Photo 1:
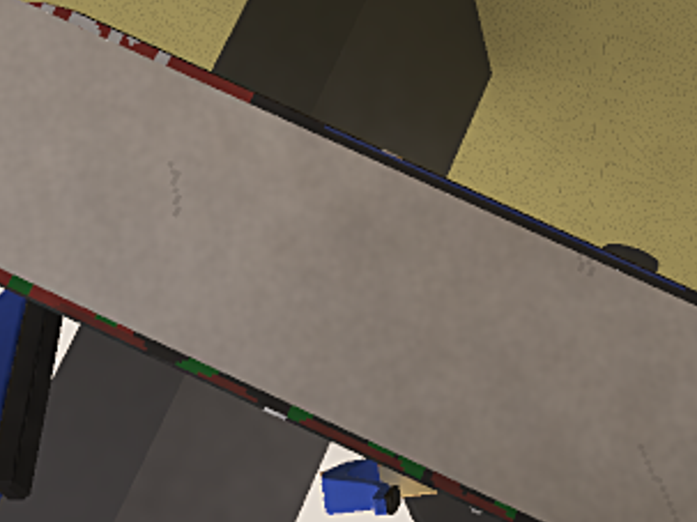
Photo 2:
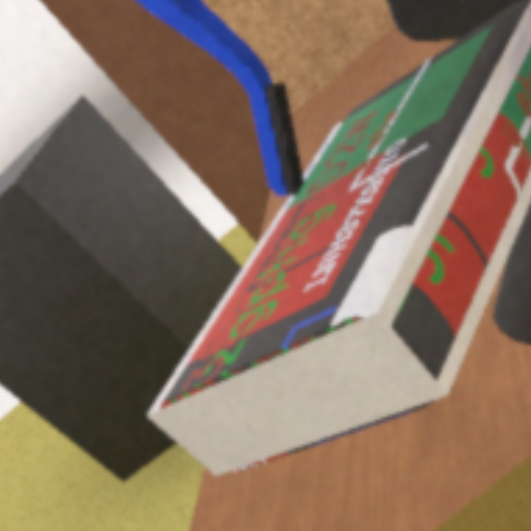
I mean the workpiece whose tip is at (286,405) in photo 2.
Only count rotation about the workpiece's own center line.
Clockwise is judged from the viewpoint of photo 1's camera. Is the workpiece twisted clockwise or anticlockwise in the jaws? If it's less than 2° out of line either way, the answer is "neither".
clockwise
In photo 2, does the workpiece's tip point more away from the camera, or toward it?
toward
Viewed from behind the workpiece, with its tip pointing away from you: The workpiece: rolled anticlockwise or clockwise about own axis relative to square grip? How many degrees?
clockwise, 24.6°
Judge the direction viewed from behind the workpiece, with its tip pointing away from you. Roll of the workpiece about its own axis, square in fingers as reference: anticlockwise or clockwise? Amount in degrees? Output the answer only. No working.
clockwise, 24.6°
